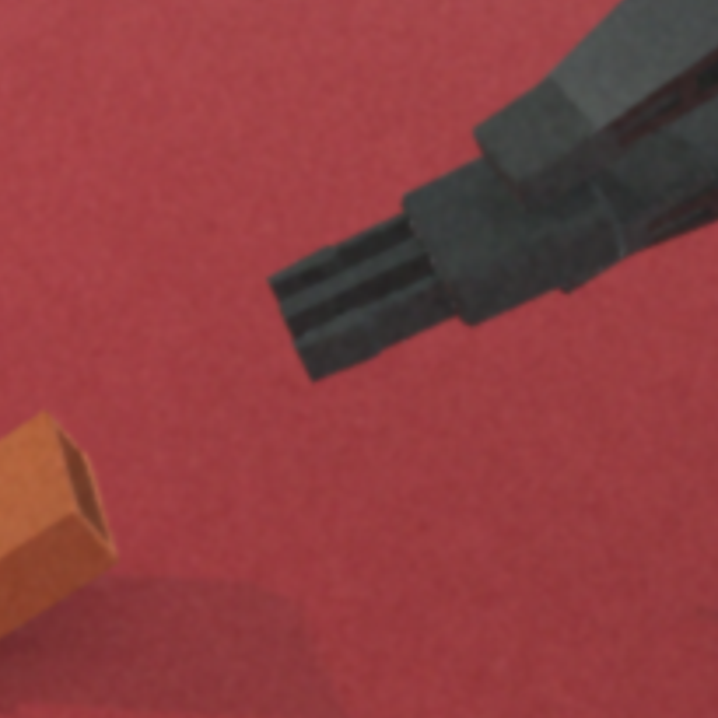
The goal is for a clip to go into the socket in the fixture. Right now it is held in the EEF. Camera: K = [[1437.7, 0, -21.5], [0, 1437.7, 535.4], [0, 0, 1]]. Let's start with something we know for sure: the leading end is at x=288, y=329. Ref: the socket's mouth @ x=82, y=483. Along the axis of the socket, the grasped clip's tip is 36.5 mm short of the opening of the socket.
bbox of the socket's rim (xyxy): [55, 424, 110, 545]
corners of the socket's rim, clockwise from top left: x=55, y=424, x=84, y=457, x=110, y=545, x=78, y=510
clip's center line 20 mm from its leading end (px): x=423, y=265
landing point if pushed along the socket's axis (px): x=77, y=468

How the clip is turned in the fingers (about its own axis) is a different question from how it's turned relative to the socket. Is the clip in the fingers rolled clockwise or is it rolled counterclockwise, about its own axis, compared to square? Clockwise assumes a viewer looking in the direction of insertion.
clockwise

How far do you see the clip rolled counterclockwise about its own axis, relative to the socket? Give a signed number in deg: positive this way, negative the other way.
1.7

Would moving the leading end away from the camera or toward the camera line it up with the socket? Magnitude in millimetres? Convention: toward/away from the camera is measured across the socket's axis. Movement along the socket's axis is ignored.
Can't tell exactly from this view: somewhere between 7.0 mm toward and 3.0 mm away. A closer look or another angle would help.

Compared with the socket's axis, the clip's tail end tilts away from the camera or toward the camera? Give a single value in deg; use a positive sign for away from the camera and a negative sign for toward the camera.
0.7

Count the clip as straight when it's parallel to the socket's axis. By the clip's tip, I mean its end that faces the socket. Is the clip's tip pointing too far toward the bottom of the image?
No

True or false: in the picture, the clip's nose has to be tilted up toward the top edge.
False
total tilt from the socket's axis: 8.3 deg
